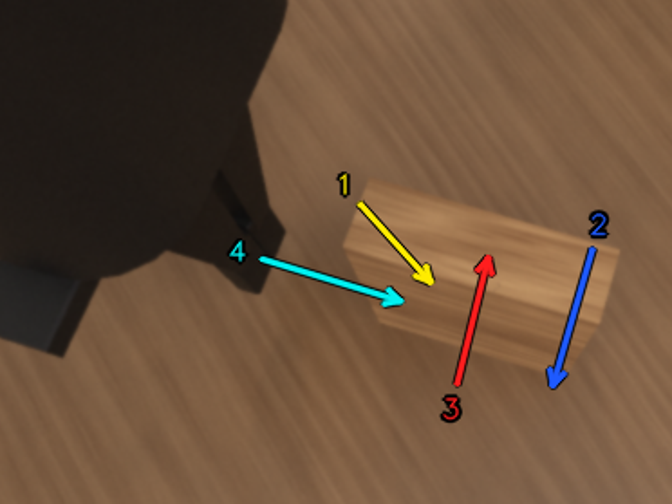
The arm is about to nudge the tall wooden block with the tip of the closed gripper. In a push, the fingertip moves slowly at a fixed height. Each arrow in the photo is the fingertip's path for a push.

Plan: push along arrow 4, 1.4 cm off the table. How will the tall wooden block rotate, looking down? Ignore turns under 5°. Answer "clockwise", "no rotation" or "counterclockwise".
no rotation
